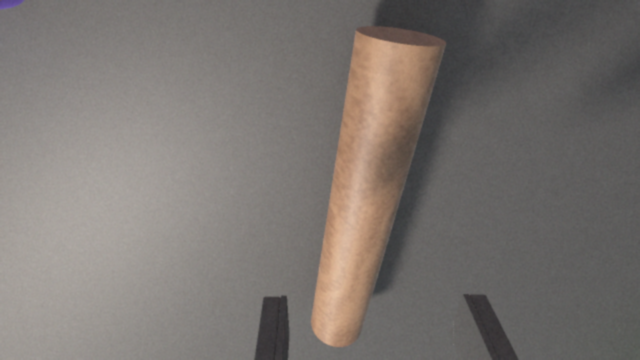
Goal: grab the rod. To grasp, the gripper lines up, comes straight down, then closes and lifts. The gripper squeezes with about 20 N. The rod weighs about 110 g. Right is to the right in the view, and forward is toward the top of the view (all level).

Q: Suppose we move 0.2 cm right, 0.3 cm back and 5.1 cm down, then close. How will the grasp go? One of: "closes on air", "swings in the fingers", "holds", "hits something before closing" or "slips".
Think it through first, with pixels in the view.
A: Open fingertips: [298, 230] and [423, 229]
Their height above the table: 3.1 cm
Way in: clear.
The fingers overlap it by 0.4 cm from their tips.
They meet a corner or a slope.
That's too steep for friction to hold.
Answer: slips

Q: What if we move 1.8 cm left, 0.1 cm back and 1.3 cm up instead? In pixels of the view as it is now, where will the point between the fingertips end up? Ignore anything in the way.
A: [325, 350]

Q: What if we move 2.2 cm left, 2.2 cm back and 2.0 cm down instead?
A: [315, 307]

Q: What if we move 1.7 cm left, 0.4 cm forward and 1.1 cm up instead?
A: [330, 334]

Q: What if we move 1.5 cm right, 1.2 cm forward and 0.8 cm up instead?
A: [421, 311]
